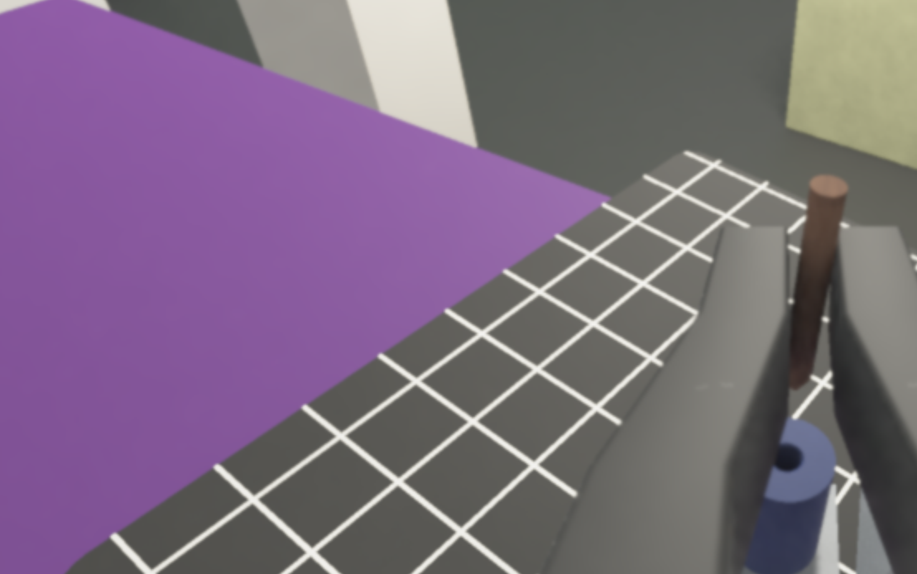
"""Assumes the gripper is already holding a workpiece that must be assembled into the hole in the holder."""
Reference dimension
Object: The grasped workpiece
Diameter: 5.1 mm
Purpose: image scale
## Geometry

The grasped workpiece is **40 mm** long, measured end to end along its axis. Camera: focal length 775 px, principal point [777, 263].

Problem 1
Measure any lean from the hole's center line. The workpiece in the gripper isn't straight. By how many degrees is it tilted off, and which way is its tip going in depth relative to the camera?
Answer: 3°, tip toward the camera
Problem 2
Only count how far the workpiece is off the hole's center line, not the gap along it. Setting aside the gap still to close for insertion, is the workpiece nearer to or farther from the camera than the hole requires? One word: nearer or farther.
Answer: farther
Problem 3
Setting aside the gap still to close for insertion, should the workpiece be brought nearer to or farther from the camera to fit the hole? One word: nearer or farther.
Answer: nearer
